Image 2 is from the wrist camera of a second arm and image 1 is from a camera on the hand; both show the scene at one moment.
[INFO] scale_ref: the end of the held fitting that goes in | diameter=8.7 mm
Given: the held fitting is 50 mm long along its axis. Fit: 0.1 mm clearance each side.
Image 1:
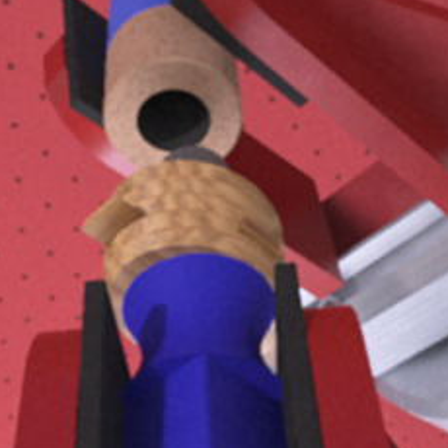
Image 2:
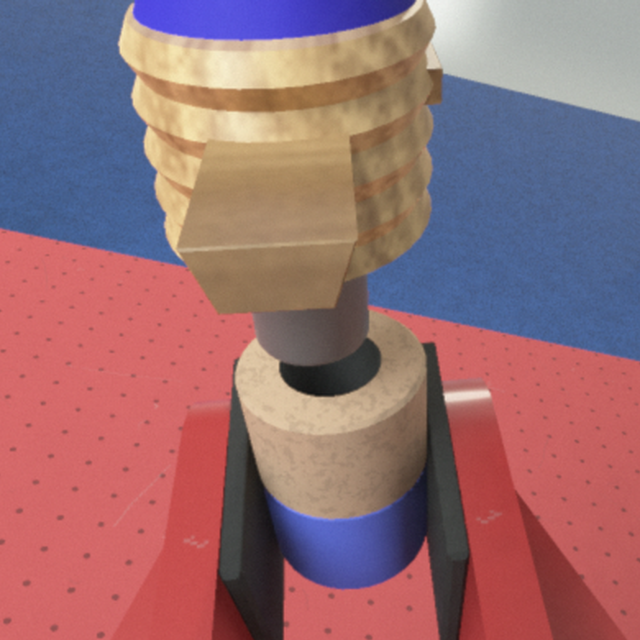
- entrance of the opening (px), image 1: [173, 121]
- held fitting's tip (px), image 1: [193, 175]
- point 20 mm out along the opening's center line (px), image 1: [177, 236]
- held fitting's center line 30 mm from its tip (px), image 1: [202, 365]
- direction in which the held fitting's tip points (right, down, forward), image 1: [-0.04, -0.76, 0.65]
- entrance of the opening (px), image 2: [330, 361]
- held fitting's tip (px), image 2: [313, 331]
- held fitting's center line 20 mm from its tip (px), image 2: [282, 52]
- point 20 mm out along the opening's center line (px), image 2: [299, 136]
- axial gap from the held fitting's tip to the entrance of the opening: 6 mm
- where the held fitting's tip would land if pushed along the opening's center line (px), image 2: [322, 390]
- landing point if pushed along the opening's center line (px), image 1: [191, 142]
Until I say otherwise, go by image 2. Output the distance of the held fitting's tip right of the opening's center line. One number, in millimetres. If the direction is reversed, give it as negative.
-1
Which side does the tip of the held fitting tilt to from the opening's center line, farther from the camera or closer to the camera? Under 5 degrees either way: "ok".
ok
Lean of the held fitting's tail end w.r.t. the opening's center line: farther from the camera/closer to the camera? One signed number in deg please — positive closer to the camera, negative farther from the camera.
-2
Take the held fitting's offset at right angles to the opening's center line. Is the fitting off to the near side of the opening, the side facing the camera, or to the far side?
near
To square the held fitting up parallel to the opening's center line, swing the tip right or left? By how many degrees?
right, 2 degrees
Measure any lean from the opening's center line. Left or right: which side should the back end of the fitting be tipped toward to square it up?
Left
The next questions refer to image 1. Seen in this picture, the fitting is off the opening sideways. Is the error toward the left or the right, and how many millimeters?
Toward the right, 2 mm
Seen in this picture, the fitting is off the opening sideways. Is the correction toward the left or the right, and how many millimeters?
Toward the left, 2 mm
